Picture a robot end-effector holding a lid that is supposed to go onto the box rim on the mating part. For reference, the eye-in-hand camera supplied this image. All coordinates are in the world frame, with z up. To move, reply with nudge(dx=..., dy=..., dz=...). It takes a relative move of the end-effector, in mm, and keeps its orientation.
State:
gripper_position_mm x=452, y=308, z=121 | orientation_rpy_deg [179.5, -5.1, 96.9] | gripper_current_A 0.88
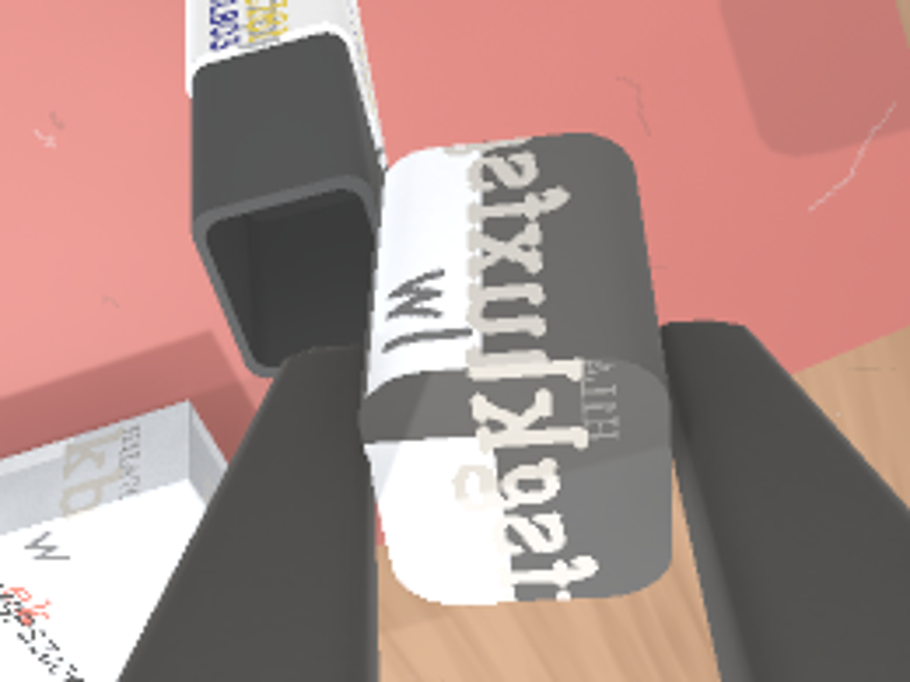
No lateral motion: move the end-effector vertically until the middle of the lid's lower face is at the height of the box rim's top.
nudge(dx=0, dy=0, dz=-2)
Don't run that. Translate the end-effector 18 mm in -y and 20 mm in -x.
nudge(dx=-20, dy=-18, dz=0)
